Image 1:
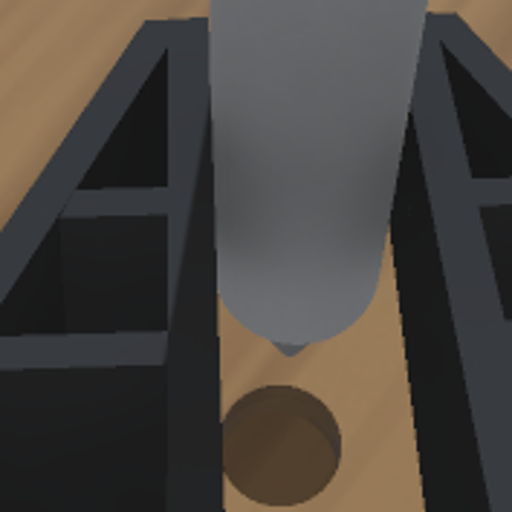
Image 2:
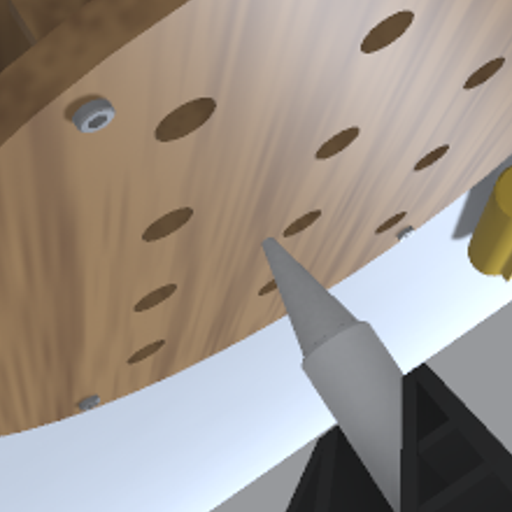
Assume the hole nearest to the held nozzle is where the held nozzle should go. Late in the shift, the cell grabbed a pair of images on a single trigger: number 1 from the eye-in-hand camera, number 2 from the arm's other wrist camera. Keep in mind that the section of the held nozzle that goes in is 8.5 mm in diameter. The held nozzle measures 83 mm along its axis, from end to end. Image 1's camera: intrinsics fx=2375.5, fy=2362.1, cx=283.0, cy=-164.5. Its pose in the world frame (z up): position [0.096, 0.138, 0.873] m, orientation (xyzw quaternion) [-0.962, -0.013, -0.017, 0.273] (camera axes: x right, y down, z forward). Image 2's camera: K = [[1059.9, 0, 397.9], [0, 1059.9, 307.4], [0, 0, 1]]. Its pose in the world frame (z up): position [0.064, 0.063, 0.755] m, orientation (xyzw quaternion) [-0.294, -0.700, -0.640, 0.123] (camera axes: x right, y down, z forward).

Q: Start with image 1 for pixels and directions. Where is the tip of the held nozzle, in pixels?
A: (289, 344)
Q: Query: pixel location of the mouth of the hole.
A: (279, 445)
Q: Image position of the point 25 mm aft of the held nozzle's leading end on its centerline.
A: (300, 218)
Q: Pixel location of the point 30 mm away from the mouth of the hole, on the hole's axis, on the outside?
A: (297, 304)
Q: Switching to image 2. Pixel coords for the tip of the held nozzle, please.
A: (267, 240)
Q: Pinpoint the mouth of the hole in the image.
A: (185, 119)
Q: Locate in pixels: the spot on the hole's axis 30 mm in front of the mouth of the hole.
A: (305, 303)
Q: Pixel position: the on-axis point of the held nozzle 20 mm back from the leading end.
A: (348, 365)
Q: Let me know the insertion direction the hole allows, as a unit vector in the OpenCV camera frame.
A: [-0.55, -0.82, 0.15]
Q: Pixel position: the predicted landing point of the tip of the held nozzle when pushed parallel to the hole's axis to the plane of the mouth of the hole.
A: (188, 120)
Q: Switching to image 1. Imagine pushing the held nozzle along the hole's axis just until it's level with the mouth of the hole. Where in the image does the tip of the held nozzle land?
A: (278, 433)
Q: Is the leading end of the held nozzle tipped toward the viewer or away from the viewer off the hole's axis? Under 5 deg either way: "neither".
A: neither
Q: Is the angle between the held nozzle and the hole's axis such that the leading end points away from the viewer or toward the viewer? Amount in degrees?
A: Away, 3 deg
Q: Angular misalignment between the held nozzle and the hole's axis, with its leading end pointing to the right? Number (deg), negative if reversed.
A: 1
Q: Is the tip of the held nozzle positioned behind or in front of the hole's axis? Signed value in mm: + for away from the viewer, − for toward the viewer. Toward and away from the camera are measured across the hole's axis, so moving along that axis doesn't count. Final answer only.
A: 1
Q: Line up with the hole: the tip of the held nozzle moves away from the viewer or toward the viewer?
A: Toward
